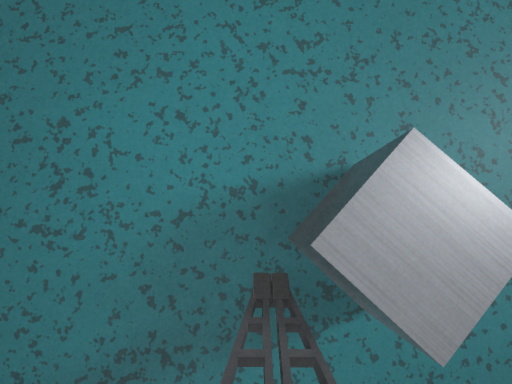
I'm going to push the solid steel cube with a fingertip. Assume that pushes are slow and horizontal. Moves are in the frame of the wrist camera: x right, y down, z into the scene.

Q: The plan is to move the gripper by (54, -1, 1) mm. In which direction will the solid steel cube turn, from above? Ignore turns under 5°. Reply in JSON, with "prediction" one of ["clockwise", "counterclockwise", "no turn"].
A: {"prediction": "counterclockwise"}
